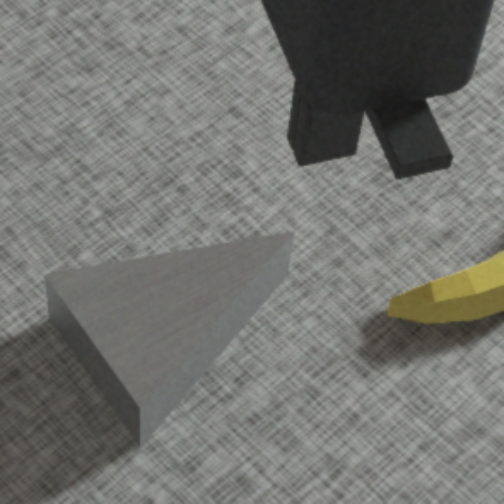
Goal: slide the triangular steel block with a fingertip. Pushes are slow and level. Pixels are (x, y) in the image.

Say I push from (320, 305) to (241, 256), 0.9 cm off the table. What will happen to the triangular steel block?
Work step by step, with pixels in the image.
In the image, it goes mostly left.
The center of mass is at (160, 324). Projected to the push's height, it's at (160, 334).
The push's line passes above the center of mass.
Pushing left, above the center of mass, turns it counterclockwise.
Answer: It slides, and turns counterclockwise by about 25° (seen from above).
